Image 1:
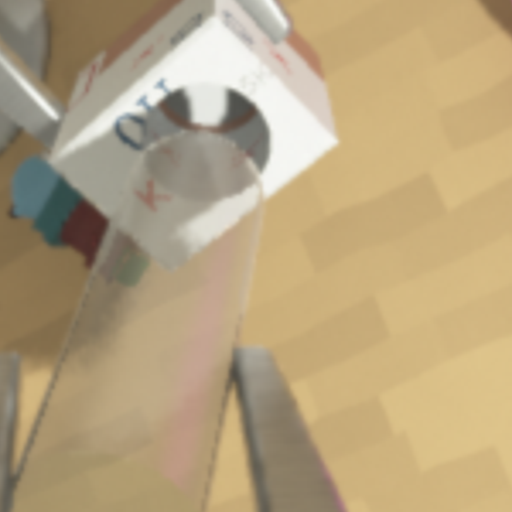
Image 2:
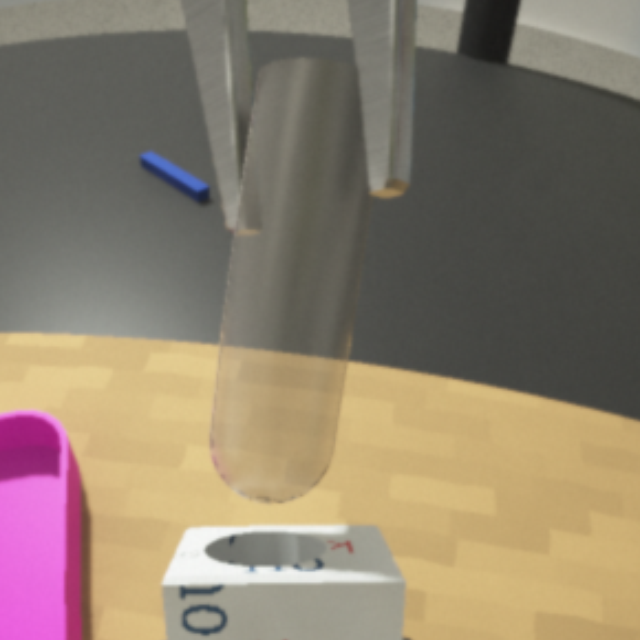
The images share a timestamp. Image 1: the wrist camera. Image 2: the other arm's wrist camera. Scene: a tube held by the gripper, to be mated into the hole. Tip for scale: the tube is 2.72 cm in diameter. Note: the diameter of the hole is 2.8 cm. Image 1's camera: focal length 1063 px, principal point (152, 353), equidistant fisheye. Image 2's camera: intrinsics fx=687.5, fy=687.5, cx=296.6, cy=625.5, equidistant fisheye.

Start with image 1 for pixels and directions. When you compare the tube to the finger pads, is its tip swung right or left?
right
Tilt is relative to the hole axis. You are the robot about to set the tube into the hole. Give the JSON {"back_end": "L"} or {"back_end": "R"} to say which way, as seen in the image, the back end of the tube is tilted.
{"back_end": "L"}
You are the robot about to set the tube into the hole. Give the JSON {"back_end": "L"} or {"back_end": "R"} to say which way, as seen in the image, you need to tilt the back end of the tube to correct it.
{"back_end": "R"}
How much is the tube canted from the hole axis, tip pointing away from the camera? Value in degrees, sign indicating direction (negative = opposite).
-5
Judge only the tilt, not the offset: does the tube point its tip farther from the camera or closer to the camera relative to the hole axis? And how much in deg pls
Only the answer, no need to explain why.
closer, 5°
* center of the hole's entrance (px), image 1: (205, 143)
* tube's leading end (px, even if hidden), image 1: (204, 166)
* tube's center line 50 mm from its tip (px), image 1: (161, 318)
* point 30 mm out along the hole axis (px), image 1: (202, 210)
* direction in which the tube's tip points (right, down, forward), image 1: [0.18, -0.64, 0.74]
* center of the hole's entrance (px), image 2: (265, 547)
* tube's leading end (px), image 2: (264, 500)
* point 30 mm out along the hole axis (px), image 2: (262, 415)
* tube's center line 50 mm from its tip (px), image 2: (294, 274)
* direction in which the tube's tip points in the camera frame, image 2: [-0.14, 0.90, 0.42]
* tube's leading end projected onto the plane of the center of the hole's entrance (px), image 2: (265, 547)
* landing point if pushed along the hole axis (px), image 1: (205, 143)
